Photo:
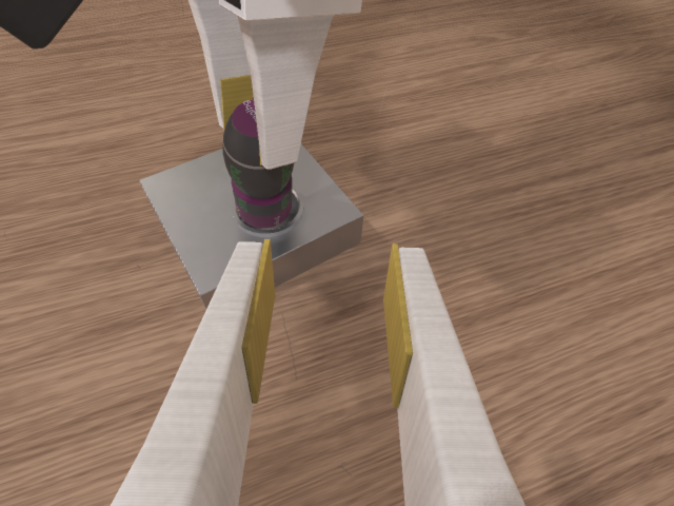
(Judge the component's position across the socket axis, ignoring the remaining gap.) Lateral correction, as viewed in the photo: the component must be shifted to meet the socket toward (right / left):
Right

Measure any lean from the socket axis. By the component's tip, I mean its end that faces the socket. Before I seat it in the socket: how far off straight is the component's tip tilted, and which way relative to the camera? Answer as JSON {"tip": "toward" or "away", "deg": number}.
{"tip": "away", "deg": 12}

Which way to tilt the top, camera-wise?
Away from the camera.

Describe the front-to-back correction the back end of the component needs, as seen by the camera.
Leaning away from the camera

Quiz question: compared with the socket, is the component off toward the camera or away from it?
Toward it

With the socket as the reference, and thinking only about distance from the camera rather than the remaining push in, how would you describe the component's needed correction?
Further from the camera

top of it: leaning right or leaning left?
right

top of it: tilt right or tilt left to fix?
left
